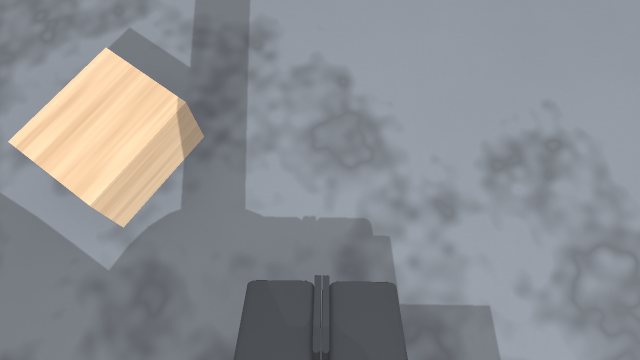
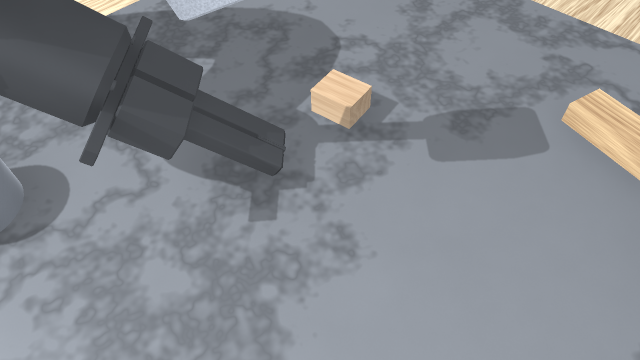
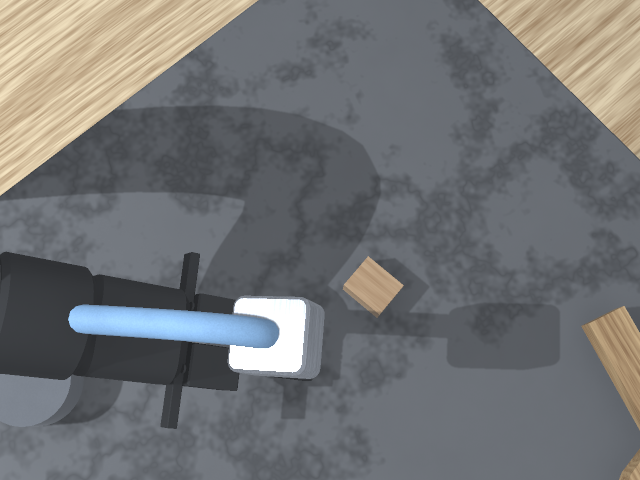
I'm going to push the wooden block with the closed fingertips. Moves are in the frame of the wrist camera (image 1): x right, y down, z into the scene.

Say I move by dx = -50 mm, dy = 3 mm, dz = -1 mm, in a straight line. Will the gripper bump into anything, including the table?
No.
